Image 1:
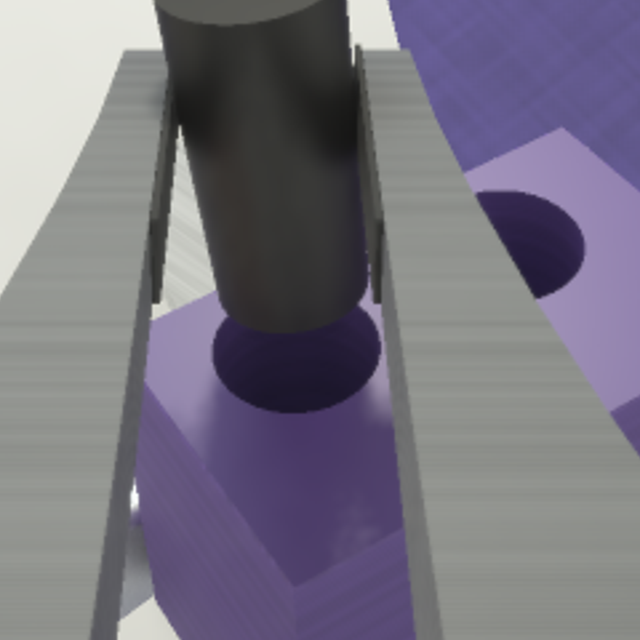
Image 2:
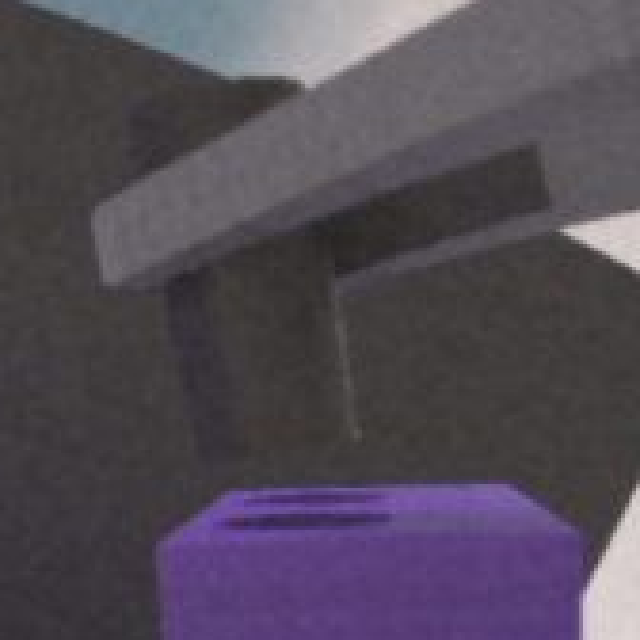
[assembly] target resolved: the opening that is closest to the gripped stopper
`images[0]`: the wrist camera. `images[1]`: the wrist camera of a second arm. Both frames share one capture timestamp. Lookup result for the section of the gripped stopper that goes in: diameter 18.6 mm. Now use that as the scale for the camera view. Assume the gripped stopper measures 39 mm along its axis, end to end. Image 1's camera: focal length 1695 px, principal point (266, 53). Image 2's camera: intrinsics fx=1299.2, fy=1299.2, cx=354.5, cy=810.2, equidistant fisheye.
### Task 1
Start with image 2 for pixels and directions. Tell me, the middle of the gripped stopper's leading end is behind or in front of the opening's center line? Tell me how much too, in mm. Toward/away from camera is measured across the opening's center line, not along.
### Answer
behind, 1.7 mm

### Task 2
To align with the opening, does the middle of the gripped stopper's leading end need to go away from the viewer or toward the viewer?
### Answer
toward

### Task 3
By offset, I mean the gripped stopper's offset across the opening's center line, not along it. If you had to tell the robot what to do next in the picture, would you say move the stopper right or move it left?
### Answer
I'd say move it right.

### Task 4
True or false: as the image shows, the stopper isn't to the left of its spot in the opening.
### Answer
False

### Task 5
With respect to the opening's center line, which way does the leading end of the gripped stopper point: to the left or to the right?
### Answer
right

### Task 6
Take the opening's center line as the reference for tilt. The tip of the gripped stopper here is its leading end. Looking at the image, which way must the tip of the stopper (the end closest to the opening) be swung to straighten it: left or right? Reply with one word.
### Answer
left
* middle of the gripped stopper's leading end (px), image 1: (293, 283)
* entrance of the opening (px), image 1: (296, 347)
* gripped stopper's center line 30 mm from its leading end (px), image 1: (259, 55)
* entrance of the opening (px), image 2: (303, 520)
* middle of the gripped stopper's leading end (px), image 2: (279, 452)
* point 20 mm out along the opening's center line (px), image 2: (297, 334)
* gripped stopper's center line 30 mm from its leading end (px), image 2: (230, 184)
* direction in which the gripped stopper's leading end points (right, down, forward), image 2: [0.17, 0.94, 0.30]
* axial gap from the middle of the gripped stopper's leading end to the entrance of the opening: 7.3 mm
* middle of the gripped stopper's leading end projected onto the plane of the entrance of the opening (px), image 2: (282, 519)
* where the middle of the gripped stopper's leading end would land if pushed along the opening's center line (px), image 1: (296, 328)
